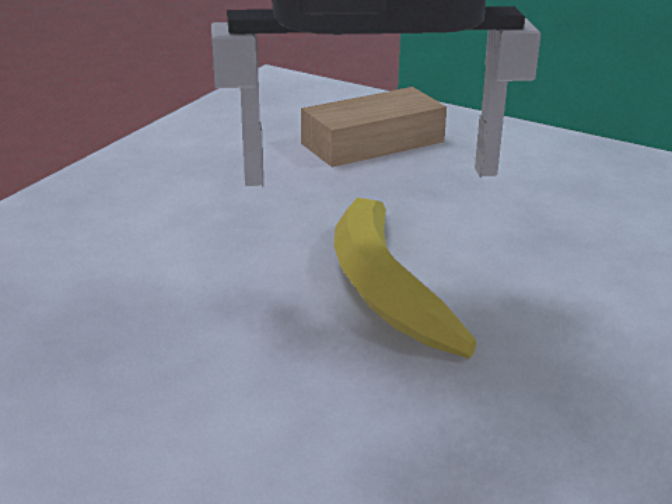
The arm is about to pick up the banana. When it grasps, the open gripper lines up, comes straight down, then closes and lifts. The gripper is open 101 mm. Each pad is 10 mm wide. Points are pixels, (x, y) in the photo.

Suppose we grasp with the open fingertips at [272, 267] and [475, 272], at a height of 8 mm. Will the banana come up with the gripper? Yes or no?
Yes
